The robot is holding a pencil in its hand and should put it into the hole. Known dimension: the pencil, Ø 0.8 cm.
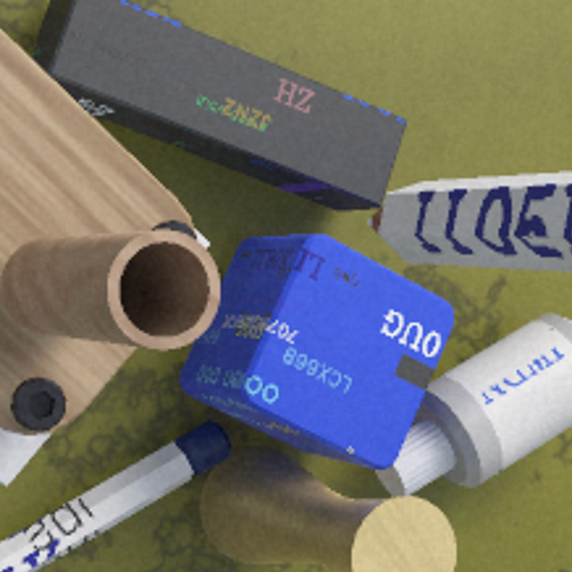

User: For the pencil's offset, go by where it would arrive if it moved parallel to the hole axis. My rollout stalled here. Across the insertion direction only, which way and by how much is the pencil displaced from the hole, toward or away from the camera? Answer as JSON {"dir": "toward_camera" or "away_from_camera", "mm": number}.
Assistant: {"dir": "away_from_camera", "mm": 19}
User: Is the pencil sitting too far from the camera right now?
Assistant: Yes
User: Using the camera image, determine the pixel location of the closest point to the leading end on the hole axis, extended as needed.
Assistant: (197, 290)
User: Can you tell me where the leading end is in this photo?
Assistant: (371, 222)
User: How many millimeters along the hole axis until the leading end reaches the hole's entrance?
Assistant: 10 mm
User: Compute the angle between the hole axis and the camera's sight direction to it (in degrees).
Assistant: 19°
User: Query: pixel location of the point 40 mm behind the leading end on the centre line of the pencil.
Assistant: (559, 221)
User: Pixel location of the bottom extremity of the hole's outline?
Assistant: (165, 337)
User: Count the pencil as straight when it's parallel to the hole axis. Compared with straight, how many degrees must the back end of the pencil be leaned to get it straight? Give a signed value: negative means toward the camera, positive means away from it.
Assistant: +5°
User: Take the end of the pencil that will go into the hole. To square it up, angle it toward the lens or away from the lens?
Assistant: Toward the lens
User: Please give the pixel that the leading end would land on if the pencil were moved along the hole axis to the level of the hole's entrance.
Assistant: (331, 224)
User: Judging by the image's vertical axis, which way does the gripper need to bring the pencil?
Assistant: Down
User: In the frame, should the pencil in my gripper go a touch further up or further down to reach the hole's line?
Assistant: down
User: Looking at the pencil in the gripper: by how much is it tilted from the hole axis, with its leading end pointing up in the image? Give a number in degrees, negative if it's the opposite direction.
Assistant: 1
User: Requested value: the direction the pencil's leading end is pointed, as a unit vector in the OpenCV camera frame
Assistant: [-0.30, 0.00, 0.95]
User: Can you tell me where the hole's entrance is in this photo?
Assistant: (164, 289)
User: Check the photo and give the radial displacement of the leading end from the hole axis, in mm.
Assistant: 20 mm
